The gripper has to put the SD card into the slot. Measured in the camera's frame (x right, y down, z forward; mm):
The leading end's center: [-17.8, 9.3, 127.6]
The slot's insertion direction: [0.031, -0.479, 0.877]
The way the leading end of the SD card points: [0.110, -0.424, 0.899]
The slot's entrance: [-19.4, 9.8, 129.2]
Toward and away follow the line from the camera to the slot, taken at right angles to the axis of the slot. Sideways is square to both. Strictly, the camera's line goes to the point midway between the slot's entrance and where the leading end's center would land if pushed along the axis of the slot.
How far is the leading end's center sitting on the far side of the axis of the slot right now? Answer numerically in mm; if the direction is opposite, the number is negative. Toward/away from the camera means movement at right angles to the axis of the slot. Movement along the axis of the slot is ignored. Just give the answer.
-1.6
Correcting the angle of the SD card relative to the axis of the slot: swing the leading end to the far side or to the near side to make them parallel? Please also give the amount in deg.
Near side, 2°
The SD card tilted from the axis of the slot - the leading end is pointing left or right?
Right
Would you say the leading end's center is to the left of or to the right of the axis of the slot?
Right
